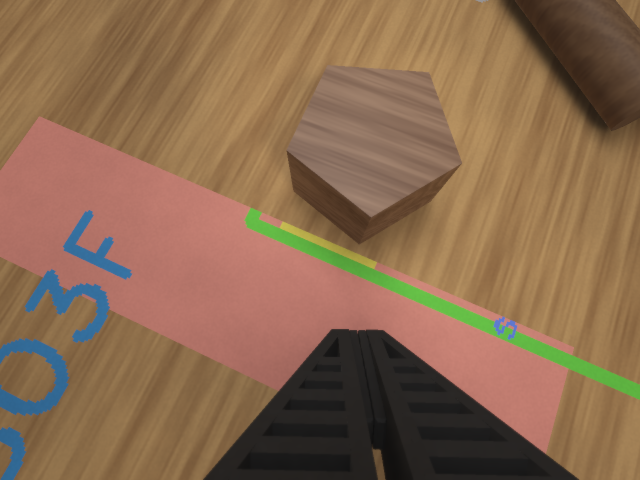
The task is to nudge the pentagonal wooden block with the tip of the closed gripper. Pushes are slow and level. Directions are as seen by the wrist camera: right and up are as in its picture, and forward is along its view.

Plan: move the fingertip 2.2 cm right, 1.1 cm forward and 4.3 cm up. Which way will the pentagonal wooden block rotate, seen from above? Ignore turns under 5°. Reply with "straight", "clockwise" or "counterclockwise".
counterclockwise

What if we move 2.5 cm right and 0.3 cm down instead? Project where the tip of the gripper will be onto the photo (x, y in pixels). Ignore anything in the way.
(454, 351)
